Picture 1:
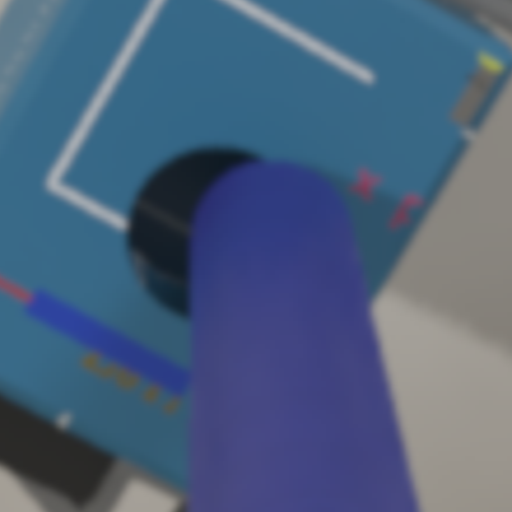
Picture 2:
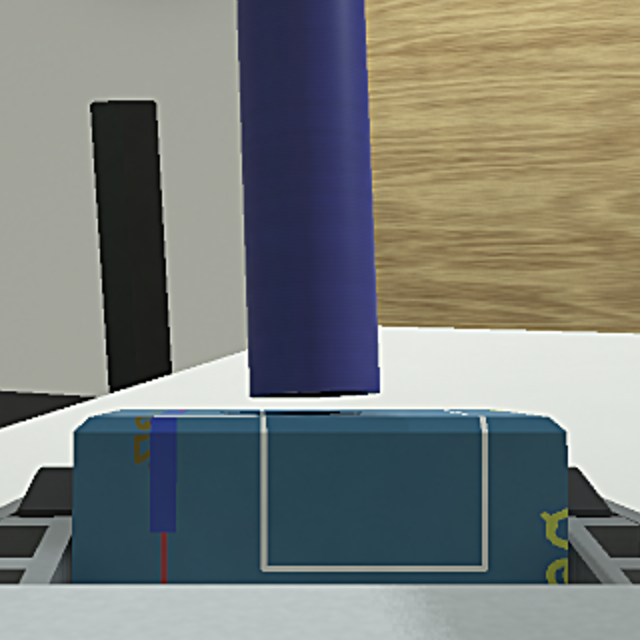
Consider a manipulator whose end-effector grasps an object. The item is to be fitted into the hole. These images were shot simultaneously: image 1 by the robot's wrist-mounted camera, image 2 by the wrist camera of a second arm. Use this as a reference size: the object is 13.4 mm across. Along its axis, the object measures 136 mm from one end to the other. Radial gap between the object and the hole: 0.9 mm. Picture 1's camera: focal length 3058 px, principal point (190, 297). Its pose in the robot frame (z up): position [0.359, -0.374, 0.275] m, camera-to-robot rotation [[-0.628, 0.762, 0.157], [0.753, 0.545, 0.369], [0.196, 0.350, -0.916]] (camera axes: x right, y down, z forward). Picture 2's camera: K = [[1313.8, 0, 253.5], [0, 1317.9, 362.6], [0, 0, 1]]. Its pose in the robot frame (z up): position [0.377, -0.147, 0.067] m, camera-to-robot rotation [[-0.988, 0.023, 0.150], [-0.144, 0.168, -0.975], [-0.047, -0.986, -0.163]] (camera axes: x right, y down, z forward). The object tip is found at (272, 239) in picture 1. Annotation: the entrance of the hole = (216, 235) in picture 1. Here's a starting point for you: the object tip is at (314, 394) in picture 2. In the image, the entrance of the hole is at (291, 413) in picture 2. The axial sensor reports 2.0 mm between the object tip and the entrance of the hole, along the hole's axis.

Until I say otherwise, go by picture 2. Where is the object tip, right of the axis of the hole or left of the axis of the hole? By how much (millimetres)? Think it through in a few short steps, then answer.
Leading end at (314, 394), hole at (291, 413)
Gap along the axis ≈ 2.0 mm
Pushed straight in, it lands at (314, 414)
Its miss has a component of 23.5 px right
Scale that way ≈ 9.65 px/mm
Offset = 23.5 / 9.65 = 2.4 mm
=> 2.4 mm right
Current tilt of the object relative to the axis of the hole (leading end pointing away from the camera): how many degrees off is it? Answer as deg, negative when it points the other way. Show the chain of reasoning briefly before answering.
Leading end at (314, 394)
30 mm back along its center line: (304, 105)
If it were straight, that would be at (314, 101)
The difference has a component of 3.9 px away from the camera
At about 2.03 px/mm, that's 3.9 / 2.03 = 1.9 mm
Its tail end leans asin(1.9 / 30) = 4° that way, so its leading end points towards the camera
=> -4
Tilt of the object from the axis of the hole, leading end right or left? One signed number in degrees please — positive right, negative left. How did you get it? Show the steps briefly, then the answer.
Leading end at (314, 394)
30 mm back along its center line: (304, 105)
If it were straight, that would be at (314, 101)
The difference has a component of 10.3 px left
At about 9.69 px/mm, that's 10.3 / 9.69 = 1.1 mm
Its tail end leans asin(1.1 / 30) = 2° that way, so its leading end points right
=> 2
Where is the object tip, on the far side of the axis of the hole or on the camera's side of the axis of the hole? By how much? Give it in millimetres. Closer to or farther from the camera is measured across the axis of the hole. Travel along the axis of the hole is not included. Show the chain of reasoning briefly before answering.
Picture 2: leading end at (314, 394), hole at (291, 413)
Picture 1: leading end at (272, 239), hole at (216, 235)
Let g be the gap along the axis, d the offset away from picture 2's camera, and s the offset to the right in picture 2
s ≈ 2.4 mm
In picture 2 it looks 1.9 mm out along the axis: 1.0 g + 0.03 d = 1.9
In picture 1 it looks 1.9 mm out along the axis: 0.22 g - 0.77 d - 0.59 s = 1.9
Solving: g = 2.0 mm, d = -3.7 mm
=> 3.7 mm to the camera's side
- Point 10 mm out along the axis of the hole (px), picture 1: (226, 261)
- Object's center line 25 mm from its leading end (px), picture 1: (280, 308)
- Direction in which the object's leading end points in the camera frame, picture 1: [0.00, -0.23, 0.97]
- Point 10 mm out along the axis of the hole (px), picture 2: (291, 317)
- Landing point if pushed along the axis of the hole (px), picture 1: (270, 234)
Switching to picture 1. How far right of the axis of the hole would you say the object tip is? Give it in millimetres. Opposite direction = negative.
4.5
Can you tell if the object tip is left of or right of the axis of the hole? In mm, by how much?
4.5 mm right
